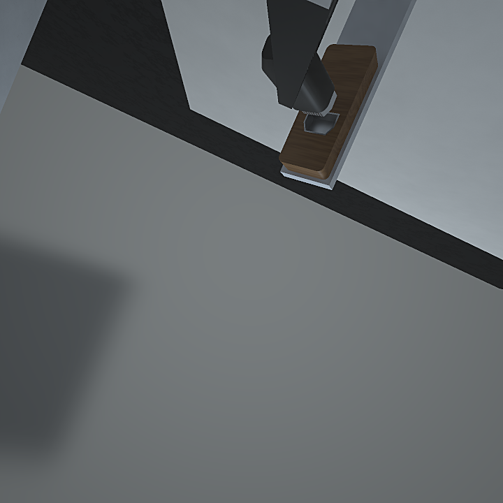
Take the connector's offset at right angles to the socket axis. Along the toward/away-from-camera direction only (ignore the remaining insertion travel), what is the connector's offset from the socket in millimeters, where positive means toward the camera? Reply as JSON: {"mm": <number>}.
{"mm": -2}
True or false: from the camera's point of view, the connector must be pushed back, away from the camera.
False
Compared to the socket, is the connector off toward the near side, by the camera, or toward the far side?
Toward the far side, 2 mm.
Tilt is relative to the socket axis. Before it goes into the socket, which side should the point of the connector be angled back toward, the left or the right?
It should be angled back toward the left.
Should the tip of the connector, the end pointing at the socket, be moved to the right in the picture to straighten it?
No
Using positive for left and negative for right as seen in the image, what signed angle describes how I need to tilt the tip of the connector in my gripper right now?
5°
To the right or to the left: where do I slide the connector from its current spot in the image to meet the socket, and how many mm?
To the left, 3 mm
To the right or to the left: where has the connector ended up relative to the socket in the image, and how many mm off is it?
To the right, 3 mm
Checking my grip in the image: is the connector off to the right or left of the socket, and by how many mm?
Right, 3 mm
